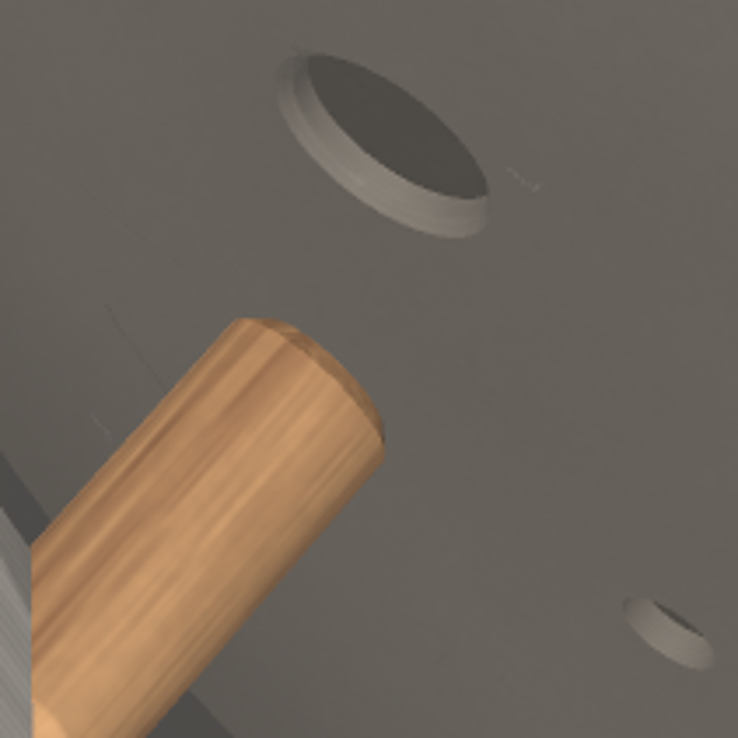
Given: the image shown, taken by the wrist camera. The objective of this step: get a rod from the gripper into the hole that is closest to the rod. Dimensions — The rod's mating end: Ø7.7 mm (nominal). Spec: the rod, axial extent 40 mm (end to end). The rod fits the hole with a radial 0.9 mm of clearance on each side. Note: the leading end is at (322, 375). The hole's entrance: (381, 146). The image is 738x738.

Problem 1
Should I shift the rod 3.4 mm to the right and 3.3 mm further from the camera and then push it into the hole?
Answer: No. That move goes the wrong way. Tilt the rod's back end 5.2° to the right and 7.8° nearer to the camera, pivoting on its leading end. Shift the rod 3.4 mm to the left and 3.3 mm further from the camera. Then guide it straight in.
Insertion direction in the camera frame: [0.58, -0.63, 0.52]
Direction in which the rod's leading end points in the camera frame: [0.67, -0.63, 0.38]
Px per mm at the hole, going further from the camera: 10.8
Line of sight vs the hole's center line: 63.7°
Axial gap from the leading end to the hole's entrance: 11.0 mm
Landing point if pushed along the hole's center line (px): (471, 168)
